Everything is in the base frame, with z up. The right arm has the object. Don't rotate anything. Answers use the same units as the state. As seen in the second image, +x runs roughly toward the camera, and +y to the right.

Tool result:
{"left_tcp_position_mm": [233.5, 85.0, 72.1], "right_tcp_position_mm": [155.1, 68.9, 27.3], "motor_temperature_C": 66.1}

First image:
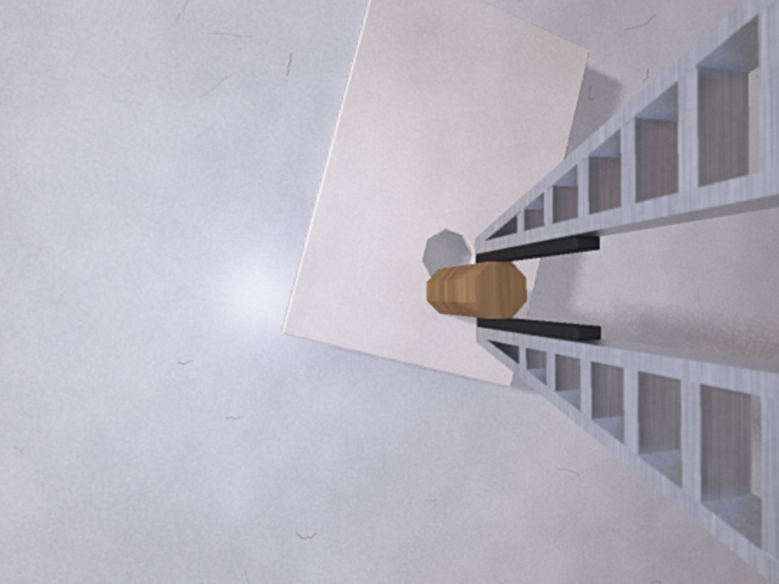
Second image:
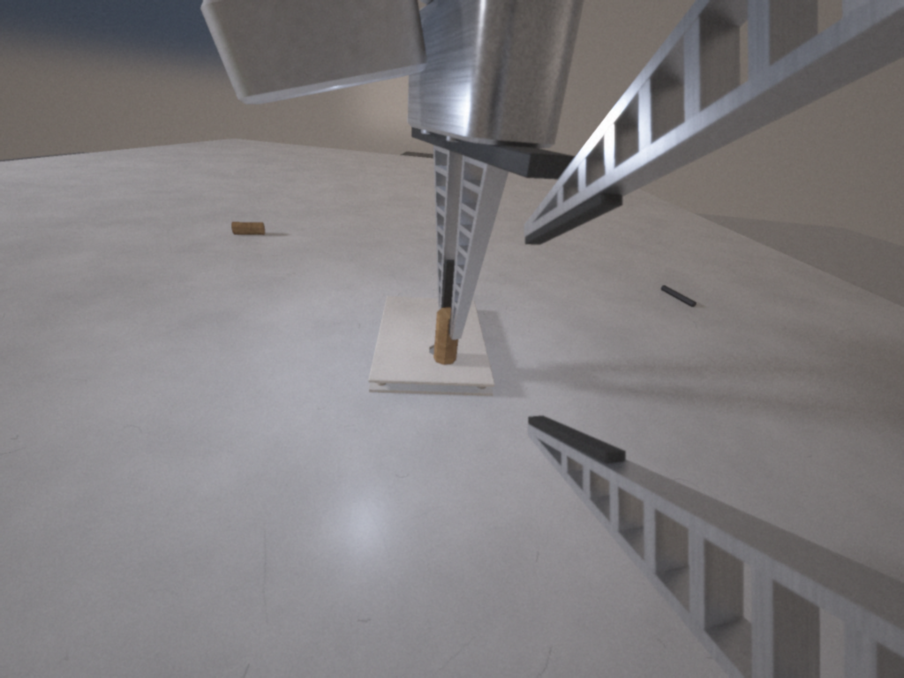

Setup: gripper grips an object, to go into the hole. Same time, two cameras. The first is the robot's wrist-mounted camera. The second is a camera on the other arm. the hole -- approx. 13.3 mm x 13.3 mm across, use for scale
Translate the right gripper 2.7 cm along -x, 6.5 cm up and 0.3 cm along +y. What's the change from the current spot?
[-27.0, 3.0, 65.0]
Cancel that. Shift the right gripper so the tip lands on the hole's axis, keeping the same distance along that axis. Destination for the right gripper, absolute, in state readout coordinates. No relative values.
[146.5, 67.2, 27.3]
